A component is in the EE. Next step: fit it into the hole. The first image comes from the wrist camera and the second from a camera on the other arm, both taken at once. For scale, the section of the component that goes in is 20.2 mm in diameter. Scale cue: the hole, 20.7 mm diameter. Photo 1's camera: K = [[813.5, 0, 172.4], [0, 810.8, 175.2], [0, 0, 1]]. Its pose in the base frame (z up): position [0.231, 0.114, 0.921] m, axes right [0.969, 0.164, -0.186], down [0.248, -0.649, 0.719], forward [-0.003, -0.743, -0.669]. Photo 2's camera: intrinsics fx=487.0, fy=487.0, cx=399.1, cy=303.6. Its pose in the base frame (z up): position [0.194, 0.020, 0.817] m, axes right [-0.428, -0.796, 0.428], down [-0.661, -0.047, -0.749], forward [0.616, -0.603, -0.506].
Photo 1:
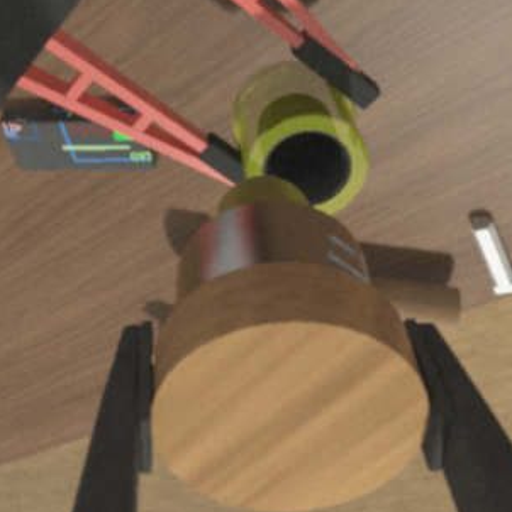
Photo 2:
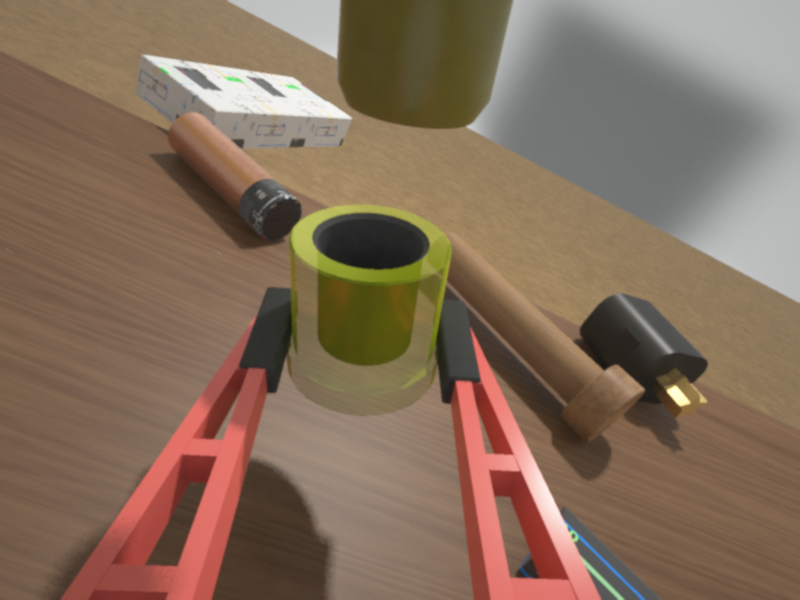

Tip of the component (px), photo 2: [410, 107]
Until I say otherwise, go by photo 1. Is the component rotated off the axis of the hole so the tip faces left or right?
Right
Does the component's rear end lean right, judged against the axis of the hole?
No
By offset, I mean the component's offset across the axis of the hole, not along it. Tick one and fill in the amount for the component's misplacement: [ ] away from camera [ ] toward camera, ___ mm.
Toward camera, 10 mm
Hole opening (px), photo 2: [371, 238]
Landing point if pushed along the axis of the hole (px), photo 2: [391, 284]
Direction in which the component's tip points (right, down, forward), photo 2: [-0.14, 0.80, 0.58]
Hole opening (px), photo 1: [307, 169]
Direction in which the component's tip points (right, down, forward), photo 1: [0.02, -0.53, 0.85]
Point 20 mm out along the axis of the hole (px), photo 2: [379, 133]
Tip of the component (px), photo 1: [261, 209]
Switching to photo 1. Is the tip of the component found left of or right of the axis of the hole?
Left
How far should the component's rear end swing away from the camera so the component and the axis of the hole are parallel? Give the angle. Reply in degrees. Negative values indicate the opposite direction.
-1
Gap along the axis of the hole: 28 mm
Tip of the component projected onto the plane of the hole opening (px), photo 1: [250, 147]
